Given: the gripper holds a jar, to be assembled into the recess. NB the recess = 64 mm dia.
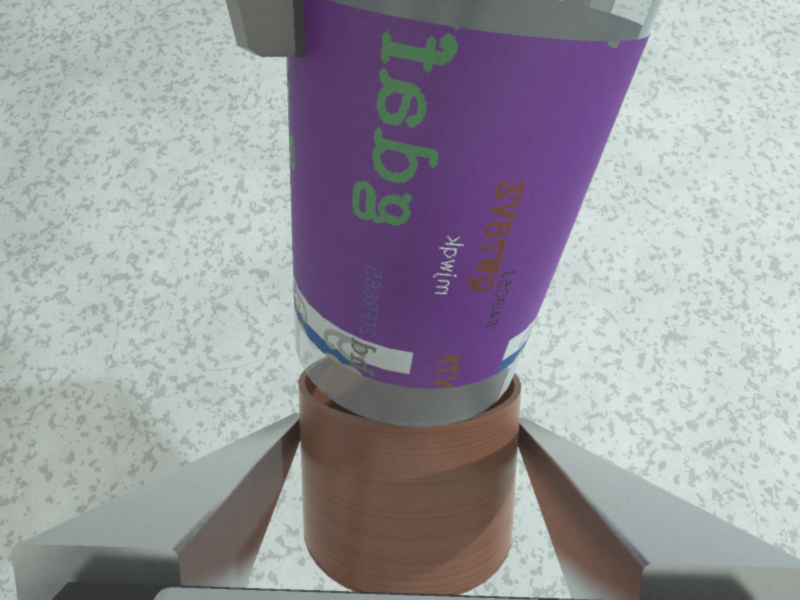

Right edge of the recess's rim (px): [512, 377]
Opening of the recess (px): [409, 375]
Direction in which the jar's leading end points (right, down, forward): [-0.11, 0.77, 0.62]
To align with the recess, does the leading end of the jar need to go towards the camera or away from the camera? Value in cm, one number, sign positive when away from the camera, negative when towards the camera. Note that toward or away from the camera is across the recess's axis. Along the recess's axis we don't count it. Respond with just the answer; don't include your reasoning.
0.8
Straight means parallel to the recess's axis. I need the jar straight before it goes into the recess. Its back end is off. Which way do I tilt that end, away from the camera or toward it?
Away from the camera.
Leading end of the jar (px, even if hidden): [405, 339]
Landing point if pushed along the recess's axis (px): [405, 385]
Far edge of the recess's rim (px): [409, 345]
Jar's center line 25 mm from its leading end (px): [418, 269]
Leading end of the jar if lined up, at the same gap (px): [409, 332]
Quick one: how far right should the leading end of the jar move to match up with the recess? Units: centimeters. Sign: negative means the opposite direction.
0.1
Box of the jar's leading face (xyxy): [303, 278, 506, 424]
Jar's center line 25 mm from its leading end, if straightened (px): [406, 253]
